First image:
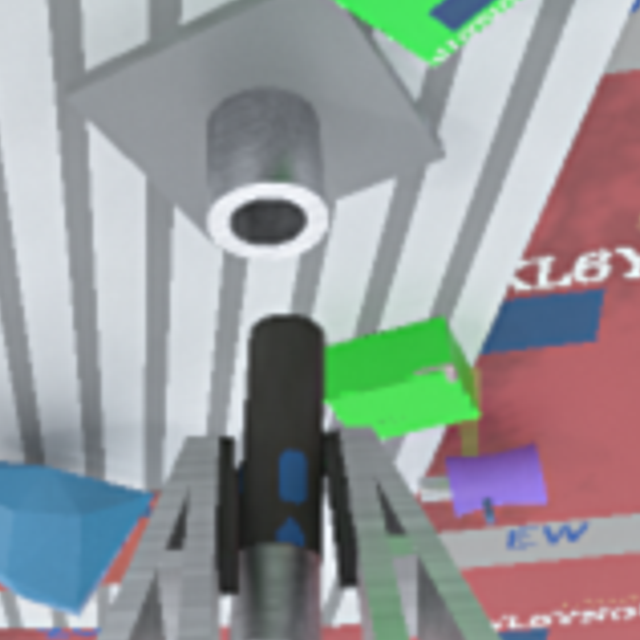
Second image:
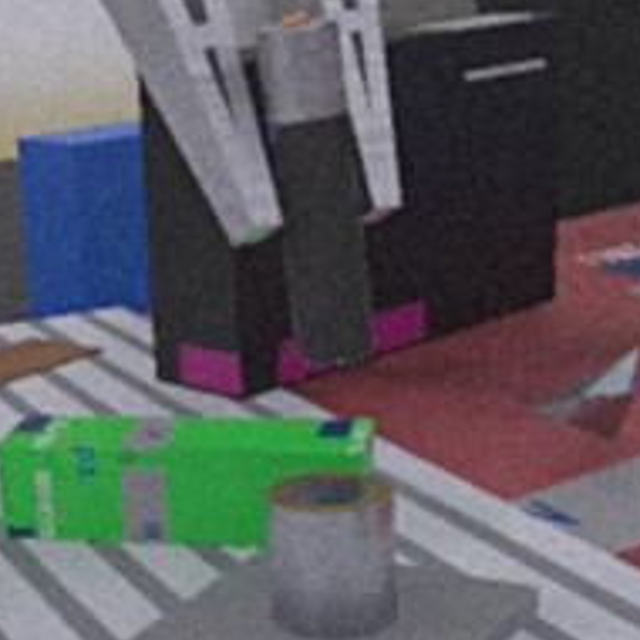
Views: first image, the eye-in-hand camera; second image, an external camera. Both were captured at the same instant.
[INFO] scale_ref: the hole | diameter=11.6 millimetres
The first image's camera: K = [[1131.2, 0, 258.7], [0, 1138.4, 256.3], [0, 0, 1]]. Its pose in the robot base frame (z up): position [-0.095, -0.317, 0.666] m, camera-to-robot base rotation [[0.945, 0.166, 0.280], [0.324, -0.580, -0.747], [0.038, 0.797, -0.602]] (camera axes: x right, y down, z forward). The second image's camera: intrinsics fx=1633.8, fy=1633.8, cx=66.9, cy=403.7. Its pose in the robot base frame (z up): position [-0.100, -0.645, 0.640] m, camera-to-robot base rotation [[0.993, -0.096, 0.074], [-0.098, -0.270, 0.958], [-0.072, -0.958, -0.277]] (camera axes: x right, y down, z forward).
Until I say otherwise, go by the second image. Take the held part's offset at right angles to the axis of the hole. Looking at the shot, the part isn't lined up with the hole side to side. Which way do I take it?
Left
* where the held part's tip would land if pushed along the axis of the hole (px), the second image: x=340, y=488
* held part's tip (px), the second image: x=336, y=353
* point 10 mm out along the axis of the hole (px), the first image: x=271, y=278
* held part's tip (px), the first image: x=287, y=333
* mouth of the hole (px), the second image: x=330, y=491
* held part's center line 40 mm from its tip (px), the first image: x=275, y=626
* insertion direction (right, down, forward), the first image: [-0.04, -0.80, 0.60]
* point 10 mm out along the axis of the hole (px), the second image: x=327, y=421
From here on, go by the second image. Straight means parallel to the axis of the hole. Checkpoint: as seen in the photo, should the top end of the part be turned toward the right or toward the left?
right
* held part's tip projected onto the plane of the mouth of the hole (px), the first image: x=280, y=222
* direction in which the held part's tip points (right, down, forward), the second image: [0.16, 0.95, 0.28]
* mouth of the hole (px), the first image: x=268, y=222
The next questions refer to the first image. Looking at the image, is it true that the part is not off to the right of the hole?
No
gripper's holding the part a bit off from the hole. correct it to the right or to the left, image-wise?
to the left
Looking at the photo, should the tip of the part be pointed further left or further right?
It should be pointed further left.
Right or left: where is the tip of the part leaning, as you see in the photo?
right
